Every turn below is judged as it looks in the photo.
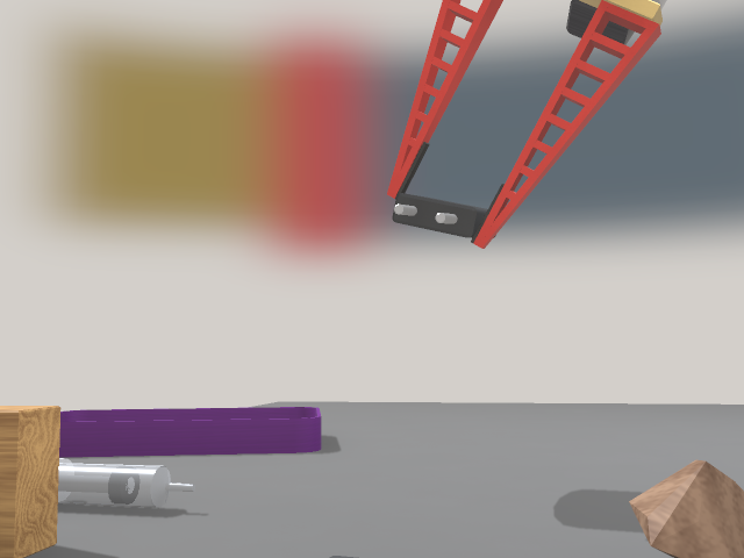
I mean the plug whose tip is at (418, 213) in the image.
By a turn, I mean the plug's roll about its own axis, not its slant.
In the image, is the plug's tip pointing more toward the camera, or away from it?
toward
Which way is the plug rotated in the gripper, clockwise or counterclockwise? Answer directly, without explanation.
counterclockwise
